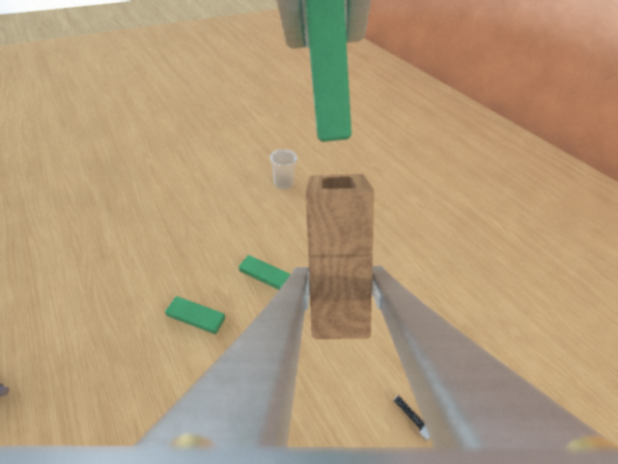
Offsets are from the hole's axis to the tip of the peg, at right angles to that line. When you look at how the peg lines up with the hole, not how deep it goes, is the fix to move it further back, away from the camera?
Yes

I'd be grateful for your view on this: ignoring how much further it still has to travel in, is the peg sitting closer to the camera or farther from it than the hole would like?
closer

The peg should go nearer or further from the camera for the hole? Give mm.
Further, 3.4 mm.

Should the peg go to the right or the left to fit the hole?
It should go to the right.

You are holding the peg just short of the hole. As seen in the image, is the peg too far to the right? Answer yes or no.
No

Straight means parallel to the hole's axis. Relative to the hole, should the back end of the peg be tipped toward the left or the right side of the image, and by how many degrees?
Toward the right side, 3 degrees
